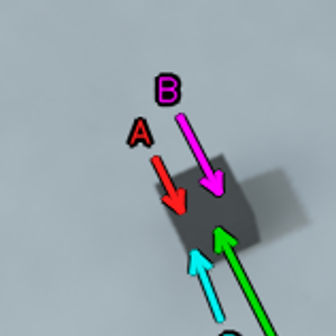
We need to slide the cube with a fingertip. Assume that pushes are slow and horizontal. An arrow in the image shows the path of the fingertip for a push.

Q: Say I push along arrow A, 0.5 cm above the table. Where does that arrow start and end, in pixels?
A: From [155, 159] to [180, 210]

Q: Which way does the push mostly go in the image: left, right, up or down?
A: down

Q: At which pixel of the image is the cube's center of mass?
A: [208, 214]

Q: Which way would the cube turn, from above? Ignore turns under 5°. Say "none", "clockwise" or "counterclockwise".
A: counterclockwise
